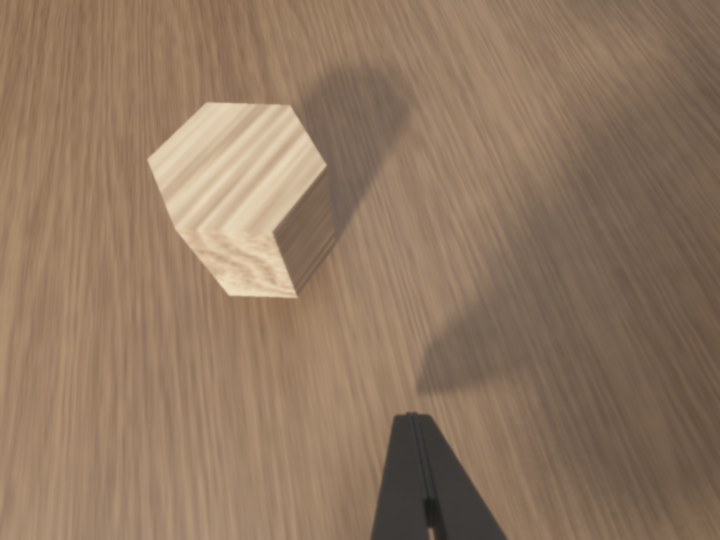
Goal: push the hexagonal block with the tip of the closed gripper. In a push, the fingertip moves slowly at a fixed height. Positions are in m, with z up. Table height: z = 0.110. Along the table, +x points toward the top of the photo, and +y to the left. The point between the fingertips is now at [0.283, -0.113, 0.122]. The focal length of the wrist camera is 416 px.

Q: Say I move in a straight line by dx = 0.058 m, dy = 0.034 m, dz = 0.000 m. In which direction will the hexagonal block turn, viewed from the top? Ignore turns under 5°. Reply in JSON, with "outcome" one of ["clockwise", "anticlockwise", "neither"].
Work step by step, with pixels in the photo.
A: The push goes from [411, 425] to [289, 222].
In the photo, it goes mostly up.
The center of mass is at [256, 209]. Projected to the push's height, it's at [263, 225].
The push's line passes right of the center of mass.
Pushing up, right of the center of mass, turns it counterclockwise.
Answer: {"outcome": "anticlockwise"}

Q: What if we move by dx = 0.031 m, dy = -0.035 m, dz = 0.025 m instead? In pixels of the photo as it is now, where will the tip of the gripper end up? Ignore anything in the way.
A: [571, 271]
